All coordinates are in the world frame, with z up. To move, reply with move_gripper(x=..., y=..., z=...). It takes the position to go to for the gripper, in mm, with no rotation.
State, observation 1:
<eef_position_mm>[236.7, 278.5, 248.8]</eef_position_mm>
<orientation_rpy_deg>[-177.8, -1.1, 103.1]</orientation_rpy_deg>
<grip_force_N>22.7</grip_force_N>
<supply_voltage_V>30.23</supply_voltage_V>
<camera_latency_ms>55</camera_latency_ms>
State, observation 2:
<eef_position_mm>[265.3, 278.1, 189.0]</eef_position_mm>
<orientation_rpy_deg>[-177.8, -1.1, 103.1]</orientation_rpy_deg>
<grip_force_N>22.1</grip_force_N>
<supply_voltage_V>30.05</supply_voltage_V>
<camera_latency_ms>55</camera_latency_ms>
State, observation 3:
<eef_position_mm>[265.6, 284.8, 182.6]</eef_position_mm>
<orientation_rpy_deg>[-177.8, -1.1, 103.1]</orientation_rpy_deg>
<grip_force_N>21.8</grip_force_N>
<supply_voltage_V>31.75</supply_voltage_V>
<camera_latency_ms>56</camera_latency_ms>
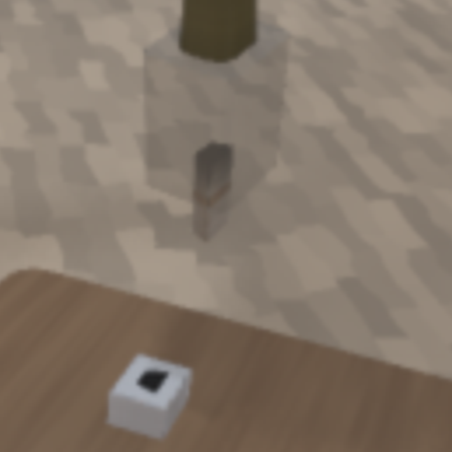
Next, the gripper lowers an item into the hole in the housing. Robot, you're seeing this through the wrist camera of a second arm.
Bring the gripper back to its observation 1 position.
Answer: move_gripper(x=236.7, y=278.5, z=248.8)

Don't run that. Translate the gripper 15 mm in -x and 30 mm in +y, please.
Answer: move_gripper(x=250.6, y=314.8, z=182.6)

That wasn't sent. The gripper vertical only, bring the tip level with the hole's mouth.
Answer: move_gripper(x=265.6, y=284.8, z=155.4)
